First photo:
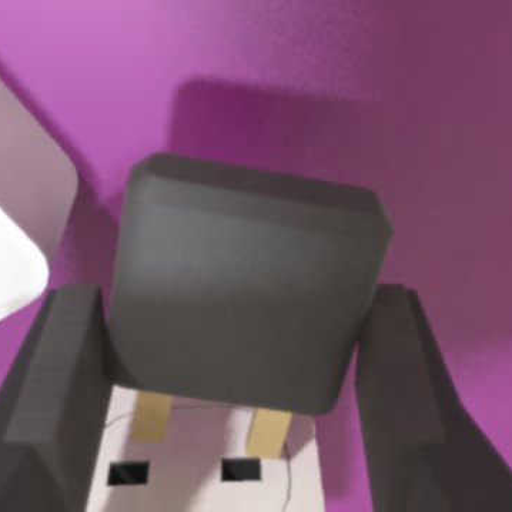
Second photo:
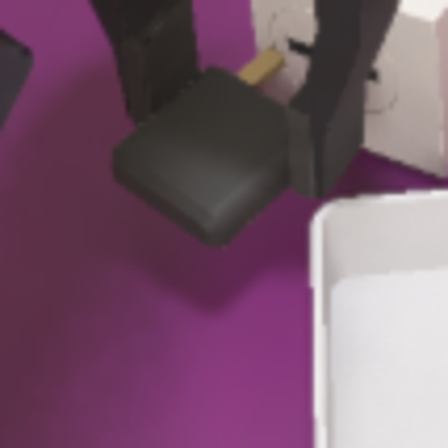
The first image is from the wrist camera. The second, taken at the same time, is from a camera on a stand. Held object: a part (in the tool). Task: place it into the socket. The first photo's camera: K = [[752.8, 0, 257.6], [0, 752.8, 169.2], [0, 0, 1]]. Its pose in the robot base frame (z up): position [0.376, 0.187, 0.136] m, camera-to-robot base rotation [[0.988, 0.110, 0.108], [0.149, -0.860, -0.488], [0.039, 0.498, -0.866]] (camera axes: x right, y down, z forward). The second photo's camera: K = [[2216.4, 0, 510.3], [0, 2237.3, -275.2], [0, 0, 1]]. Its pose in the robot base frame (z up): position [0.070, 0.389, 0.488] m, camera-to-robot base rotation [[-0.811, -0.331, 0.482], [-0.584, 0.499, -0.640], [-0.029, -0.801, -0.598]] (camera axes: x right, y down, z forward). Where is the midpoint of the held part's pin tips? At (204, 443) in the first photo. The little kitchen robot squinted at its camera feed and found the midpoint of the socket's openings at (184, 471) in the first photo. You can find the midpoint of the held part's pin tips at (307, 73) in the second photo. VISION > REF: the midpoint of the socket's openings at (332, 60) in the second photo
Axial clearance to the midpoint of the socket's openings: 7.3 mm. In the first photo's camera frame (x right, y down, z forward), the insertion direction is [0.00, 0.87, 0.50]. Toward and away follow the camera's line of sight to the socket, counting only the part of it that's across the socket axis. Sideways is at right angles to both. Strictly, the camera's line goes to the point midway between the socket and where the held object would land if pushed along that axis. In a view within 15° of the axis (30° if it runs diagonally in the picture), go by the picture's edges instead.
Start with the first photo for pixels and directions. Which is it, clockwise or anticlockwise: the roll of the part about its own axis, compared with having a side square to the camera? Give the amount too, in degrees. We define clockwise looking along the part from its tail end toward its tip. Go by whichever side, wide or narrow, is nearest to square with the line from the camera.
7 deg anticlockwise

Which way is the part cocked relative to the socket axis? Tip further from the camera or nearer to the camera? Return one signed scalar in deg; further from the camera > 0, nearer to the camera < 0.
-1

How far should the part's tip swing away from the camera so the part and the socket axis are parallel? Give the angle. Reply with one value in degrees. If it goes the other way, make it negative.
1

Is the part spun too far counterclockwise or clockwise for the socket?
Clockwise

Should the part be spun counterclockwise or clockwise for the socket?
Counterclockwise

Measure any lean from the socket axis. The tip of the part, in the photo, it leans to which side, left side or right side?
left

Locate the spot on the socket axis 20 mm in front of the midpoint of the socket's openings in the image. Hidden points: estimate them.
(179, 397)

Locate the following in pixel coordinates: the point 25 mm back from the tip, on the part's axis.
(228, 344)

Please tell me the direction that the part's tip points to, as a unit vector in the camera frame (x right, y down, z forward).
[-0.20, 0.87, 0.46]

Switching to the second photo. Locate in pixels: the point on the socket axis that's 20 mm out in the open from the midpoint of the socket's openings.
(295, 107)

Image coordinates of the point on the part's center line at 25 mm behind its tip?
(245, 127)

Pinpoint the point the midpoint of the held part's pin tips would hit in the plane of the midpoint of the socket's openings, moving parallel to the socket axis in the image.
(320, 56)

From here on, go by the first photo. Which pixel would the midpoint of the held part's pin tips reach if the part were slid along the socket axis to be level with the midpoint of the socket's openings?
(206, 469)

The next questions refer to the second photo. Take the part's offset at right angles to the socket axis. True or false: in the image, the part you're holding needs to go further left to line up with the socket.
False

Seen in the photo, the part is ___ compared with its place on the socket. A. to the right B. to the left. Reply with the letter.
B
